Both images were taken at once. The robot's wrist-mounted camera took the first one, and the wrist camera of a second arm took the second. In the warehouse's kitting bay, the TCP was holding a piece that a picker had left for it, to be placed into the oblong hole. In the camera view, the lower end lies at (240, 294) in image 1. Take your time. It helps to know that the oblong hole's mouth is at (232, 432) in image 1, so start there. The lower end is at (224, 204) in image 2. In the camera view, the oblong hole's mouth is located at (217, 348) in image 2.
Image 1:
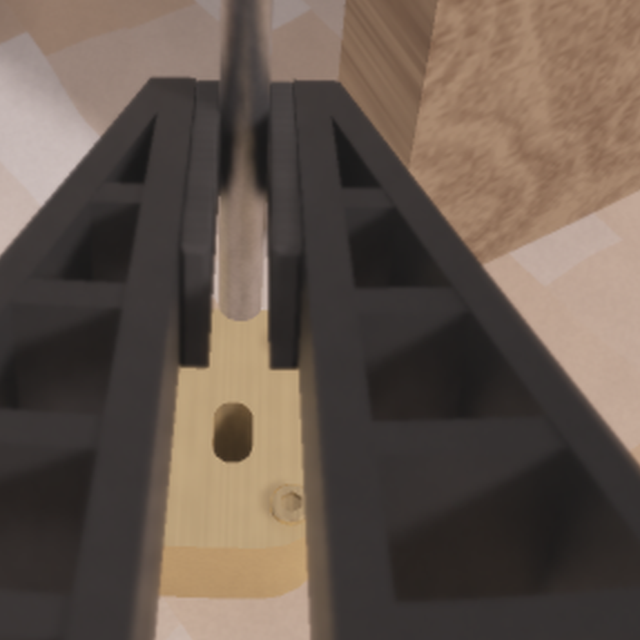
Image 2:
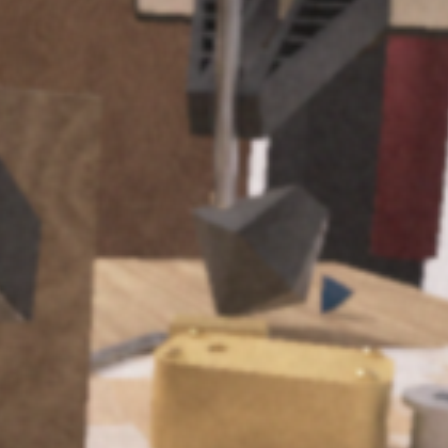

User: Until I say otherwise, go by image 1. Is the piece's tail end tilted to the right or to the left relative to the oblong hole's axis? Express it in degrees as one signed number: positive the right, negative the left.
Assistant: 0

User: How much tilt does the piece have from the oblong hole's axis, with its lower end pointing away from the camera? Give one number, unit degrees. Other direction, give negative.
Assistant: -10

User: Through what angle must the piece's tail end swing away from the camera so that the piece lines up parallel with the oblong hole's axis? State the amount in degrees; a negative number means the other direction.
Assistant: -10

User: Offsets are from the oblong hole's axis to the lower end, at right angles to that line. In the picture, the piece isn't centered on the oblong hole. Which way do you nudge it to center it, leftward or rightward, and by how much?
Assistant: Leftward, 0.7 mm
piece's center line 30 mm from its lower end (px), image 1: (245, 67)
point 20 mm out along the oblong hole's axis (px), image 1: (233, 359)
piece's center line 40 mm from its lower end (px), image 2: (228, 23)
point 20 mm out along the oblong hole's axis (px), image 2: (223, 265)
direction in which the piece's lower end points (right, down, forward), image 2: [-0.05, 0.95, 0.31]
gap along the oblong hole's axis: 3.41 cm
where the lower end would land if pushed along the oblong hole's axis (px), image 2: (214, 348)
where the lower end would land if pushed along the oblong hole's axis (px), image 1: (238, 430)

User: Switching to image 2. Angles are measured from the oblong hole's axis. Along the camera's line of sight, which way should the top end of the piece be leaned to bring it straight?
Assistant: Away from the camera
